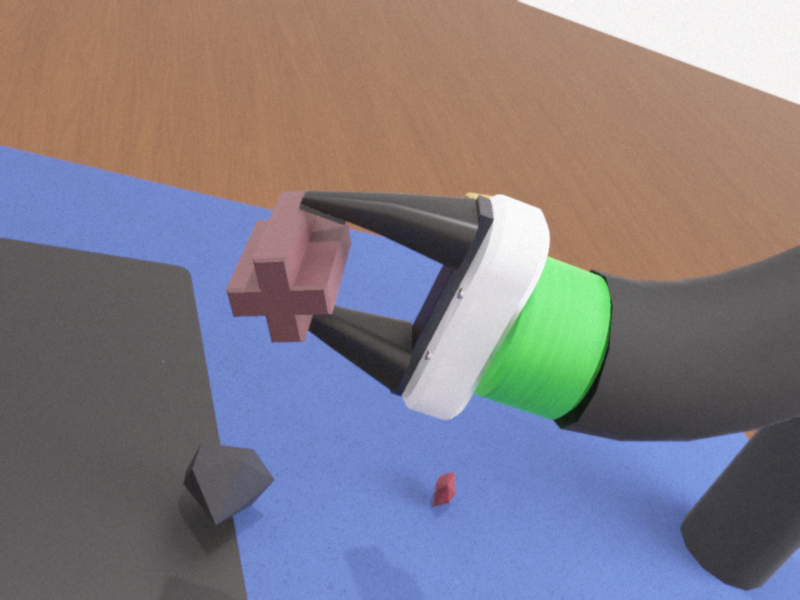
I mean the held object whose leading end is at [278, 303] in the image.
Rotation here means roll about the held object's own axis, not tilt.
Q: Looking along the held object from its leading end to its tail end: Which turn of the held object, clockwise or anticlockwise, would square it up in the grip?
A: Clockwise
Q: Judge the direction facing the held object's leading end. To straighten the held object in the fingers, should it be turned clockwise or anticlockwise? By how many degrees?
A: 28° clockwise
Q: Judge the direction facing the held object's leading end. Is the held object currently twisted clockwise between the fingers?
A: No
